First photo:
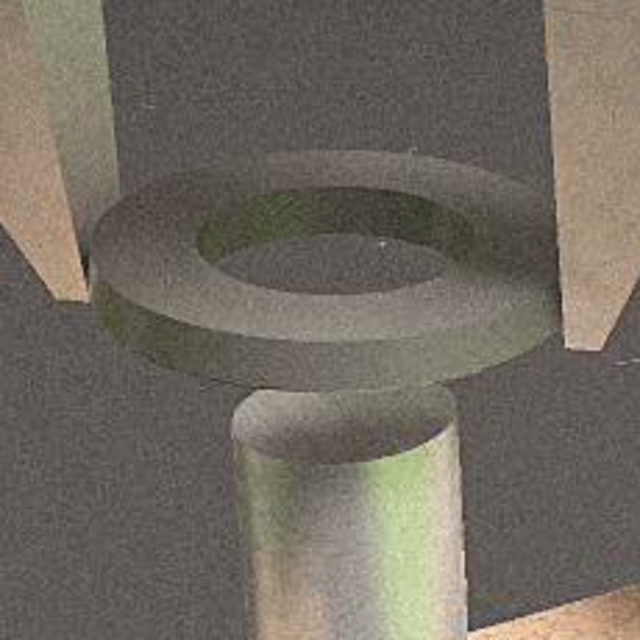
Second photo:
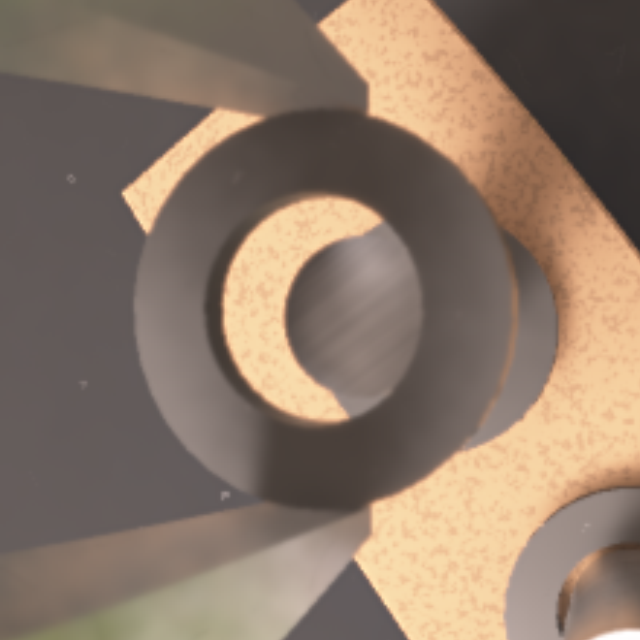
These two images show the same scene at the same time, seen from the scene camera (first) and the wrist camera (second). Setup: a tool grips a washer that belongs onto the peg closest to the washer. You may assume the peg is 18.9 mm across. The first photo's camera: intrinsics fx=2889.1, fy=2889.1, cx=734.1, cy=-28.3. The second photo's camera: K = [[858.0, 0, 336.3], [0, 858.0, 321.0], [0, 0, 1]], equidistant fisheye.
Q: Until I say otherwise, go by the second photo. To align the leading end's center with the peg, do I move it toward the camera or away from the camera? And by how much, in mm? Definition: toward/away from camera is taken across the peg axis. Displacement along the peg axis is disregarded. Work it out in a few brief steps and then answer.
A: The second photo: leading end at (323, 309), peg at (359, 316)
The first photo: leading end at (336, 287), peg at (344, 413)
Let g be the gap along the axis, d the offset away from the second photo's camera, and s the offset downward in the second photo
s ≈ 0.0 mm
In the second photo it looks 3.7 mm out along the axis: 0.3 g + 0.95 d = 3.7
In the first photo it looks 10.4 mm out along the axis: 0.9 g - 0.39 d - 0.19 s = 10.4
Solving: g = 11.6 mm, d = 0.2 mm
Answer: toward, 0.2 mm
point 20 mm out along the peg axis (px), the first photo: (331, 192)
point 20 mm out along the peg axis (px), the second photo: (296, 303)
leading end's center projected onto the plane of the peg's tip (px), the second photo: (357, 316)
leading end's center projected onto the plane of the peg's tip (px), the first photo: (344, 414)
